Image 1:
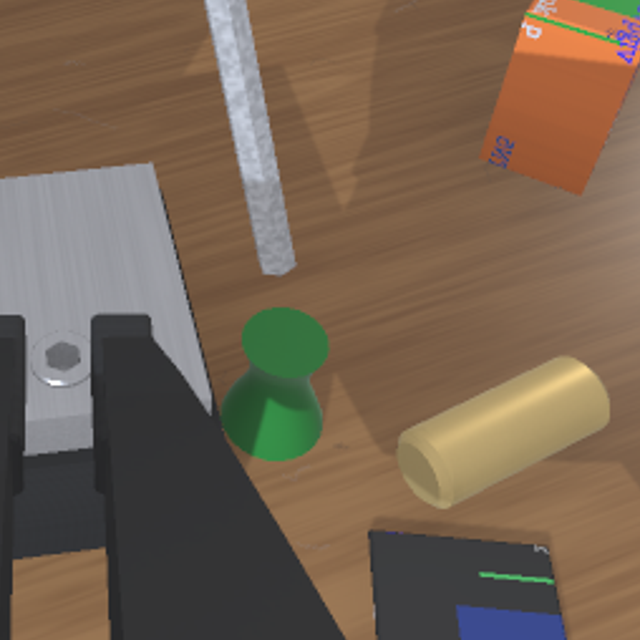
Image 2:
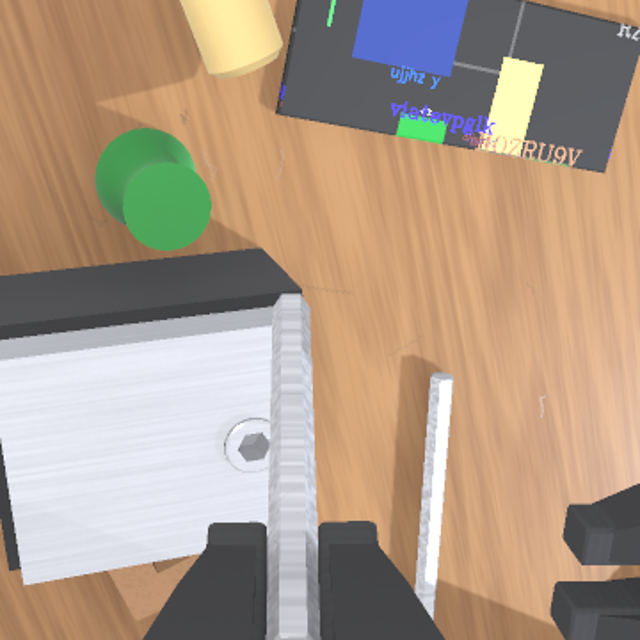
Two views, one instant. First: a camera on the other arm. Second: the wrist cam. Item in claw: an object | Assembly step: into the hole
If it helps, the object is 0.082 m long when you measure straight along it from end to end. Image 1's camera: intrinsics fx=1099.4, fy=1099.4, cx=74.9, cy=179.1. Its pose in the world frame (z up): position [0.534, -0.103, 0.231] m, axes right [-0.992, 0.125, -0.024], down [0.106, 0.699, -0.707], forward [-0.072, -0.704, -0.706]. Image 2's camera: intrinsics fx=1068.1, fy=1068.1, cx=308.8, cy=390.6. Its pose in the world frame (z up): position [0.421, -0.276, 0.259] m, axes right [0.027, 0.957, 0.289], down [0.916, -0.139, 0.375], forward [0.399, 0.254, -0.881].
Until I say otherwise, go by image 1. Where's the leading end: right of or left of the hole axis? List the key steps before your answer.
Leading end at [277, 266], hole at [62, 356]
Gap along the axis ≈ 23.5 mm
Pushed straight in, it lands at [265, 345]
Its miss has a component of 201.4 px right
Scale that way ≈ 5.17 px/mm
Offset = 201.4 / 5.17 = 39.0 mm
Final answer: Right

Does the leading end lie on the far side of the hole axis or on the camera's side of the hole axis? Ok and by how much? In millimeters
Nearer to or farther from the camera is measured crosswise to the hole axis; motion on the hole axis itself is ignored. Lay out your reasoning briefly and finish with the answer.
Image 1: leading end at [277, 266], hole at [62, 356]
Image 2: leading end at [291, 306], hole at [254, 447]
Let g be the gap along the axis, d the offset away from image 1's camera, and s the offset to the right in image 1
s ≈ 39.0 mm
In image 1 it looks 13.7 mm out along the axis: 0.59 g + 0.8 d - 0.12 s = 13.7
In image 2 it looks -18.9 mm out along the axis: 0.49 g - 0.53 d - 0.7 s = -18.9
Solving: g = 23.4 mm, d = 5.7 mm
Final answer: Far side, 5.7 mm

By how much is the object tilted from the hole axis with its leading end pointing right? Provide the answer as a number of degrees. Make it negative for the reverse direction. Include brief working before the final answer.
Leading end at [277, 266]
50 mm back along its center line: [227, 12]
If it were straight, that would be at [313, 45]
The difference has a component of 83.3 px left
At about 6.64 px/mm, that's 83.3 / 6.64 = 12.5 mm
Its tail end leans asin(12.5 / 50) = 14° that way, so its leading end points right
Final answer: 14

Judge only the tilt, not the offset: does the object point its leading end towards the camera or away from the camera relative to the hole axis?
Towards
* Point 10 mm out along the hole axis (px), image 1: [61, 324]
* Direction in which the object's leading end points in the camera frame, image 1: [0.25, 0.84, 0.49]
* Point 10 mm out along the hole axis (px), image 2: [266, 467]
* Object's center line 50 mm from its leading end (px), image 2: [292, 481]
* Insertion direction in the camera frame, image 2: [-0.29, -0.38, 0.88]
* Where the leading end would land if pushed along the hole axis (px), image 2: [259, 271]

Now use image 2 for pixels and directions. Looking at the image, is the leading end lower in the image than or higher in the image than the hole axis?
Higher

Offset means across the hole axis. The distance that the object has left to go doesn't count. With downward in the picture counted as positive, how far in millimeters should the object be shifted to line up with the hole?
+39.4 mm

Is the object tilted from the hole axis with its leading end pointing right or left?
Right

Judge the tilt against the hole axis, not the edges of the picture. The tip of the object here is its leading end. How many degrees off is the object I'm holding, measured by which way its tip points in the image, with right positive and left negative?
15°
